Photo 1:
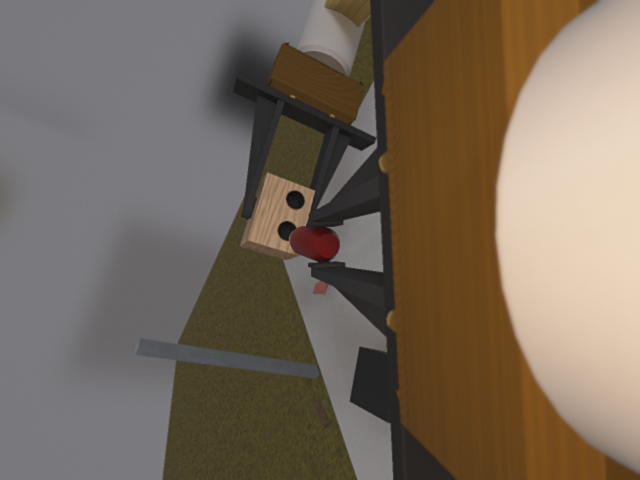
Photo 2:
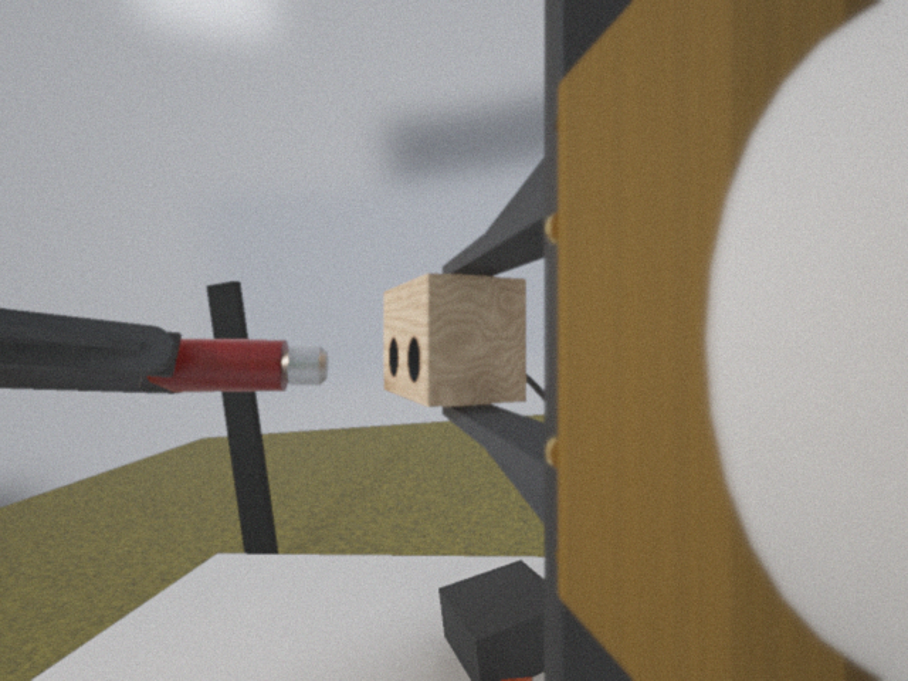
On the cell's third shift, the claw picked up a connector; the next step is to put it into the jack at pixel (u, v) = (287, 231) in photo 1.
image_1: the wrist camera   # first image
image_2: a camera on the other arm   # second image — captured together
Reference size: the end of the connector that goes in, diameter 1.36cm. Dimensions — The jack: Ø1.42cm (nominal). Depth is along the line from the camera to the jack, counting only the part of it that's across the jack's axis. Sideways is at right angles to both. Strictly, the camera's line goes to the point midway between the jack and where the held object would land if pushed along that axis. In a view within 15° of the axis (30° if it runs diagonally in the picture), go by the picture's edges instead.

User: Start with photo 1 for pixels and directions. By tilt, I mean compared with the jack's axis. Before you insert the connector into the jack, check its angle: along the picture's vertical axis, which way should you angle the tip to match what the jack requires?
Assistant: Down
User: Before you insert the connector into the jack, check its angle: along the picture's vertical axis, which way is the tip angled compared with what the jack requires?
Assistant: Up
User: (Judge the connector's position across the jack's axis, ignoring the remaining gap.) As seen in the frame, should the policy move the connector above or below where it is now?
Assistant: Above
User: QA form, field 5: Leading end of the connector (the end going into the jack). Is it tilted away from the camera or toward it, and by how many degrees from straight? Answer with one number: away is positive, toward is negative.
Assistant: 9°
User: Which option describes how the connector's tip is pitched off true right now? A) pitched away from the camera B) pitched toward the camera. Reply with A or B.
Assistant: A
